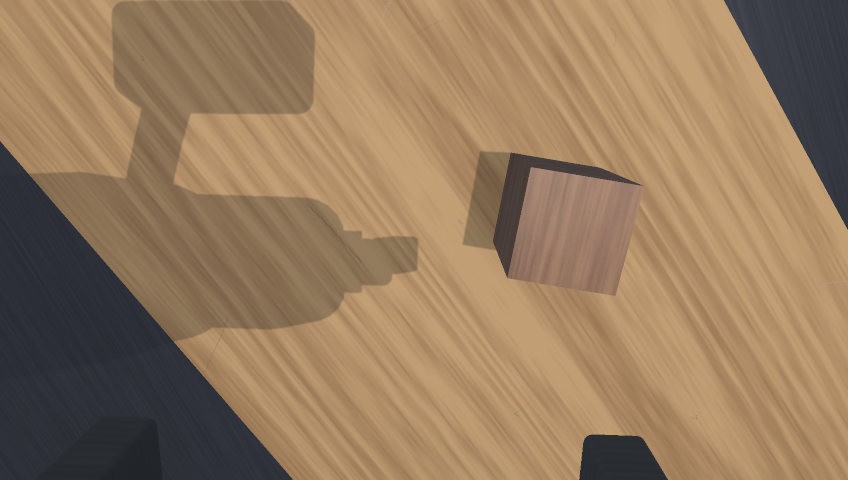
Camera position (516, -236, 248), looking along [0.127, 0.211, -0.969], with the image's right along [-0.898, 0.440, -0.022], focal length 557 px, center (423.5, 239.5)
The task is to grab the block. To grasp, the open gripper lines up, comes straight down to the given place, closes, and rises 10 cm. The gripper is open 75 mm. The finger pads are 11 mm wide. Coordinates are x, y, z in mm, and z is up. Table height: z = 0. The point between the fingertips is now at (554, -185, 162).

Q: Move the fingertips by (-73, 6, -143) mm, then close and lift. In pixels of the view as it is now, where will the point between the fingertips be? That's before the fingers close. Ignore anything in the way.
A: (572, 188)

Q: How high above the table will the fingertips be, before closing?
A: 18 mm

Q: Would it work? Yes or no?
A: Yes
